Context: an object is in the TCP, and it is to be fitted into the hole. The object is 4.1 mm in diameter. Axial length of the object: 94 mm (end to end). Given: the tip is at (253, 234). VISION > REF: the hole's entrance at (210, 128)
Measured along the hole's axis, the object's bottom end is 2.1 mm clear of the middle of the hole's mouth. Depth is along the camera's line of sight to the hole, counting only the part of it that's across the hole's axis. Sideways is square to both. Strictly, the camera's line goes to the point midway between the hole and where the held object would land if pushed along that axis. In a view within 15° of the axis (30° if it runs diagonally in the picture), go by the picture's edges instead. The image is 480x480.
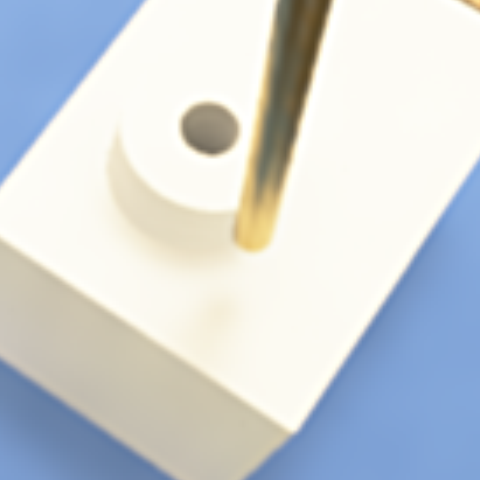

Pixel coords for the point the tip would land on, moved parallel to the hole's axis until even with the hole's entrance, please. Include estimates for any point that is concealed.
(248, 242)

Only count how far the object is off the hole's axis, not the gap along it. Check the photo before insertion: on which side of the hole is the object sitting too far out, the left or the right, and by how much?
The right, 8.9 mm

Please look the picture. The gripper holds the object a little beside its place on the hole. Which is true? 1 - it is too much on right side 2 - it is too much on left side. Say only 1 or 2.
1

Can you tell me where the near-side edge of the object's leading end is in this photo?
(244, 251)

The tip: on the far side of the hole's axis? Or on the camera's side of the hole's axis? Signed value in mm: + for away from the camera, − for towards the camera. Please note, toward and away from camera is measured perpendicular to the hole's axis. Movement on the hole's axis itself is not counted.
-9.6

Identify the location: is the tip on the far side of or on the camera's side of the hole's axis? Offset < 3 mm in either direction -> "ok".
Camera's side

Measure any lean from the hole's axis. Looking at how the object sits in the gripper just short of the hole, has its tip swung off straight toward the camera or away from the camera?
Its tip has swung 5° away from the camera.

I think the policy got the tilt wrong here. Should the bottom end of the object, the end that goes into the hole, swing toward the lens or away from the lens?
toward

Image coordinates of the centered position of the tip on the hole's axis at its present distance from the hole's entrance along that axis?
(214, 119)

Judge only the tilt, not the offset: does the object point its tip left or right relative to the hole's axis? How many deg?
Right, 8 degrees

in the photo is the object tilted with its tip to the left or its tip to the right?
right

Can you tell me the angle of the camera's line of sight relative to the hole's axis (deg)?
30 degrees

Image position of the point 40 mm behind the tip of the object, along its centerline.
(298, 28)

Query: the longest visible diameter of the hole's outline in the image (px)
65 px

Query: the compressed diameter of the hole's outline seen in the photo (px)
56 px

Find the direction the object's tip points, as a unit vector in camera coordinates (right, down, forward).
[0.17, 0.33, 0.93]
